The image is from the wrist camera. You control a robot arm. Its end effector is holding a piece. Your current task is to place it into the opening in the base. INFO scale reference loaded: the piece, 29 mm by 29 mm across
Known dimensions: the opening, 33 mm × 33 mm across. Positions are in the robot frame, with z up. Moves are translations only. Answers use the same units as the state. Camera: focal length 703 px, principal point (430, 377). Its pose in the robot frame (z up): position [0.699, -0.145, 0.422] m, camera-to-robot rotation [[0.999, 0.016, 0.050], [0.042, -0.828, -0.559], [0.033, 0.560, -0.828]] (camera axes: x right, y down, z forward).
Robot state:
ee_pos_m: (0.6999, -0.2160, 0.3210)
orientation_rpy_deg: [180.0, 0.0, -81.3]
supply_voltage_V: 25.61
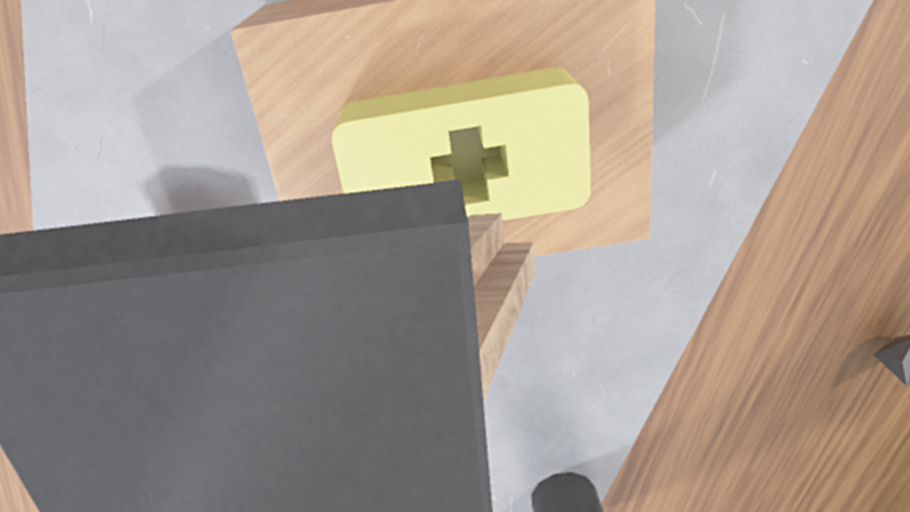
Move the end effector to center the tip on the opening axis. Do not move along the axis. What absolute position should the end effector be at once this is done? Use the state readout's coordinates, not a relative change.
(0.7008, -0.2154, 0.3210)
